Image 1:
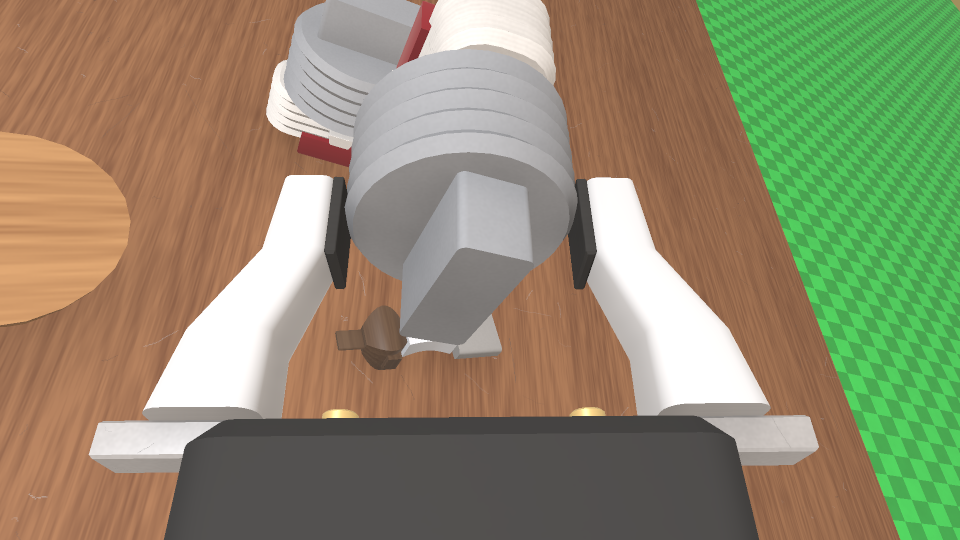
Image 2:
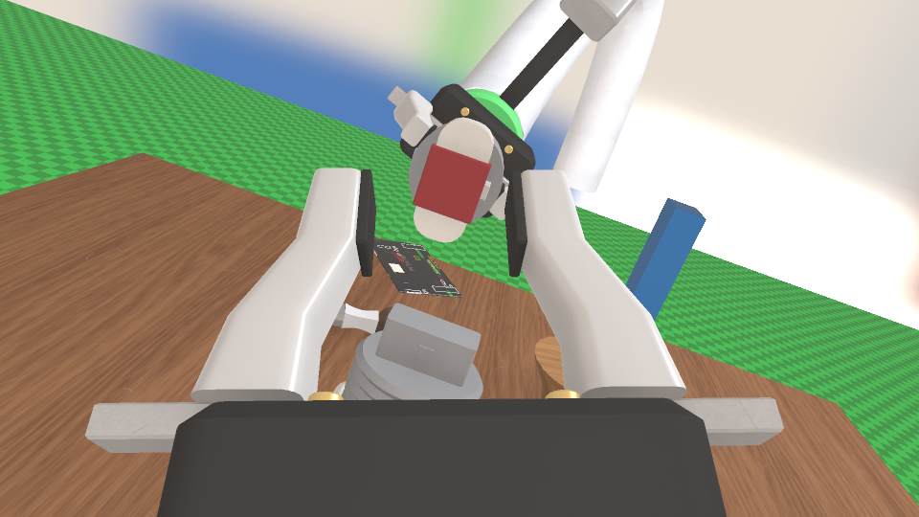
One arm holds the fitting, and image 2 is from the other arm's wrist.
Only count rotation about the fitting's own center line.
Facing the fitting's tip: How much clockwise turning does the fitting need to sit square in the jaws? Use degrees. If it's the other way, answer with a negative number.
21

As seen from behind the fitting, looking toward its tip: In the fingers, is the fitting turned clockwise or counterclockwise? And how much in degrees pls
21° clockwise

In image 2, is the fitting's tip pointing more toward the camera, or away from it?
toward

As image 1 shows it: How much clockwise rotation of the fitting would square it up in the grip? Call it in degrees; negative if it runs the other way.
-21

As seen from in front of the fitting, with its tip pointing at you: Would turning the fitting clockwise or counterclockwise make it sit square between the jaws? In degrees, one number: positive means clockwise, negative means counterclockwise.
21
